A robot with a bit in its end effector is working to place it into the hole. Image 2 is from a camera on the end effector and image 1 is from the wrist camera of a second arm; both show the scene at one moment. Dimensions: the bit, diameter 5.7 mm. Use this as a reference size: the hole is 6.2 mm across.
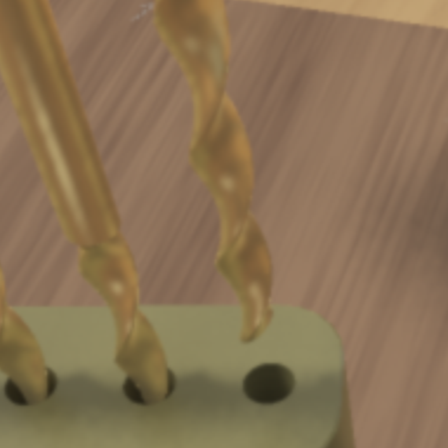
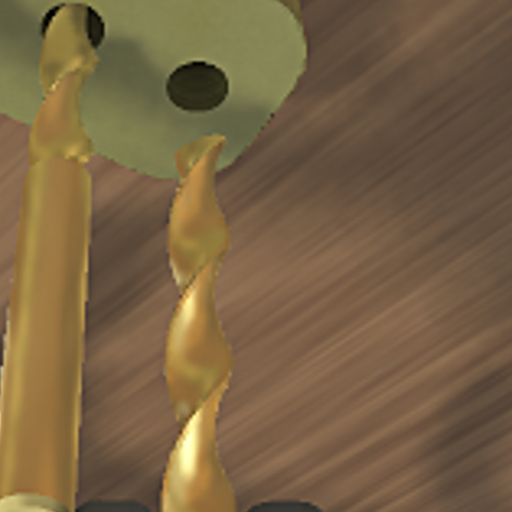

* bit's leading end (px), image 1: [256, 324]
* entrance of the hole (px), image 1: [268, 383]
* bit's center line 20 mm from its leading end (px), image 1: [228, 192]
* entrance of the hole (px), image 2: [197, 87]
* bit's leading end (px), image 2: [200, 149]
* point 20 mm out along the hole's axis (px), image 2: [202, 212]
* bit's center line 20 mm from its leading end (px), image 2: [199, 306]
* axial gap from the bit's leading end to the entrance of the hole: 10.3 mm
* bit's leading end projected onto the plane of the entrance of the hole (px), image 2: [197, 88]
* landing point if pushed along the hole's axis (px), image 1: [269, 384]

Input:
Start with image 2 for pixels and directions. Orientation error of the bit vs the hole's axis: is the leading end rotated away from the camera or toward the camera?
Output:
toward

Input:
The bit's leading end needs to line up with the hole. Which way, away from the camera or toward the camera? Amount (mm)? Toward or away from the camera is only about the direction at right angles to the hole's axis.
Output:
0.2 mm toward

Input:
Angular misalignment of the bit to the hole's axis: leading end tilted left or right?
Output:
right

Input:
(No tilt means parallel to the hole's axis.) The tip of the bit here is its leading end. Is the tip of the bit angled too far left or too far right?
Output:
Too far right

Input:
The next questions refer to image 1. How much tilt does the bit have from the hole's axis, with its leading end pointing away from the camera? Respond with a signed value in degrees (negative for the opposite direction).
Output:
5

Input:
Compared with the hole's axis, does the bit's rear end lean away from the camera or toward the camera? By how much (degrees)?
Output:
5° toward
